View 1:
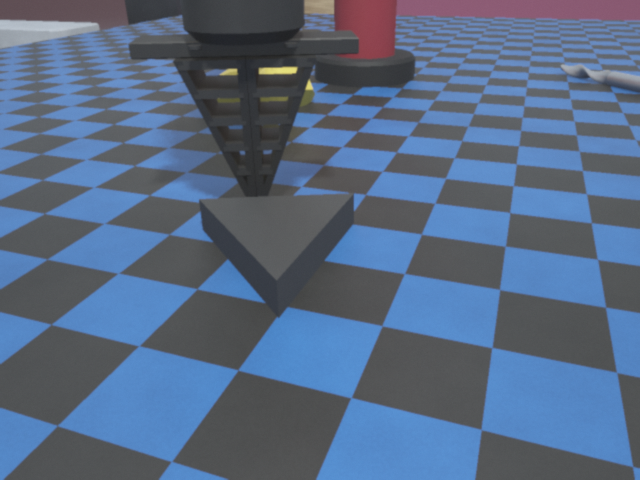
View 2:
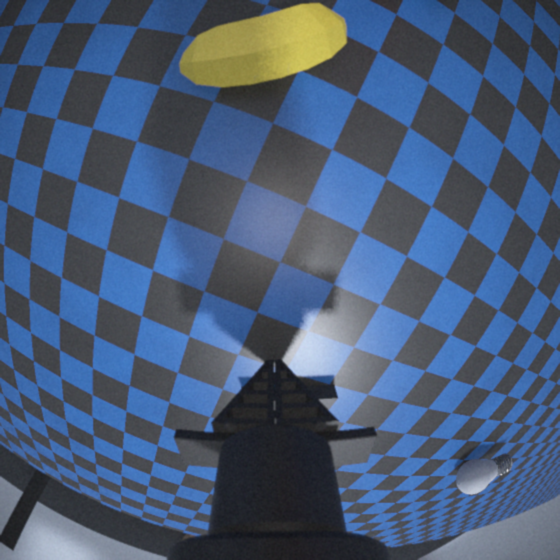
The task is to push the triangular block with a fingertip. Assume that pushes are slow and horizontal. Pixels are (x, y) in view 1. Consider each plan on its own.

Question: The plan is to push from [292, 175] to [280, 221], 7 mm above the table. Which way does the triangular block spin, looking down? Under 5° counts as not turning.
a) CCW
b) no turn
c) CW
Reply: b

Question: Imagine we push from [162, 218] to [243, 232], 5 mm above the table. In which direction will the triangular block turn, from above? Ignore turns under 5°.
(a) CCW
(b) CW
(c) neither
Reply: b

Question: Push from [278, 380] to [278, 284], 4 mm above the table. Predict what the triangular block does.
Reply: It slides along with almost no turn.

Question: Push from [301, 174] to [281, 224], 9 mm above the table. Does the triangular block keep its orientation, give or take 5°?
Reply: Yes

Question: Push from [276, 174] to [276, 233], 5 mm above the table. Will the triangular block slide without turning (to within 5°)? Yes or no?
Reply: Yes

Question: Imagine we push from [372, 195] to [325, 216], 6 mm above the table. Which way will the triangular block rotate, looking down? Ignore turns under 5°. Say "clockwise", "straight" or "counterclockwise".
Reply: clockwise
